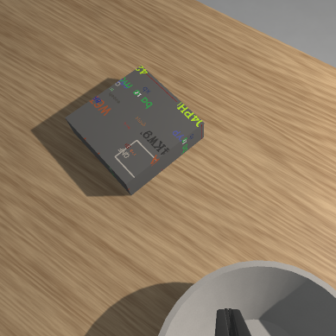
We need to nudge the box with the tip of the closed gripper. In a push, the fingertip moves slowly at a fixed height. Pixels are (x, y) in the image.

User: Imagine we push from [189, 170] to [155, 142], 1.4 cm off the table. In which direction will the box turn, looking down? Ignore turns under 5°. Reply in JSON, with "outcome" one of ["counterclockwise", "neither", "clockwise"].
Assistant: {"outcome": "neither"}
